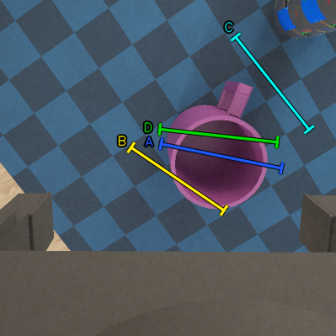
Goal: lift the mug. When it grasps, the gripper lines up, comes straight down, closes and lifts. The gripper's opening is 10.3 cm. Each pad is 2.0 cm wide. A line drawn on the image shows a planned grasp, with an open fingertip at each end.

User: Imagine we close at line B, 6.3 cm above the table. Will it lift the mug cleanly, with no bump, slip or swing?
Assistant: No
